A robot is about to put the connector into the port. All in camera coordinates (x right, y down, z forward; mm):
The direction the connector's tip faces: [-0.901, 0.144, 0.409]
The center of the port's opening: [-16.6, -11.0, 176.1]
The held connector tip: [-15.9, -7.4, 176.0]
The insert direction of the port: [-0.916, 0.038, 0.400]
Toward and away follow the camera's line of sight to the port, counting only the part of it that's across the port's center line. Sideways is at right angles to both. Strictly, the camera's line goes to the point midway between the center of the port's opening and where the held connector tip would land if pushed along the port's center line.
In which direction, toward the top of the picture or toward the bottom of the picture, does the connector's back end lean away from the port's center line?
up
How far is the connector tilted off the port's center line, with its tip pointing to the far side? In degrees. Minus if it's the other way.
+0.3
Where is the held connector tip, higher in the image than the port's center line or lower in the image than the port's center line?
lower
